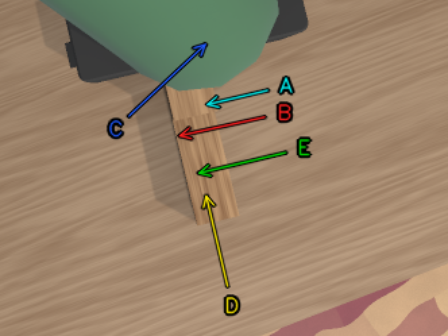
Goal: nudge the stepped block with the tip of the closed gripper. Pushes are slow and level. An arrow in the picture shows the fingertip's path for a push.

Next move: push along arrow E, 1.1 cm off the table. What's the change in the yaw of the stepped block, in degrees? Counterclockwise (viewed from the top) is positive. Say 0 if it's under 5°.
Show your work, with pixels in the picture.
The push goes from (285, 152) to (199, 173).
In the picture, it goes mostly left.
The center of mass is at (195, 125).
The push's line passes below the center of mass.
Pushing left, below the center of mass, turns it clockwise.
Answer: -27
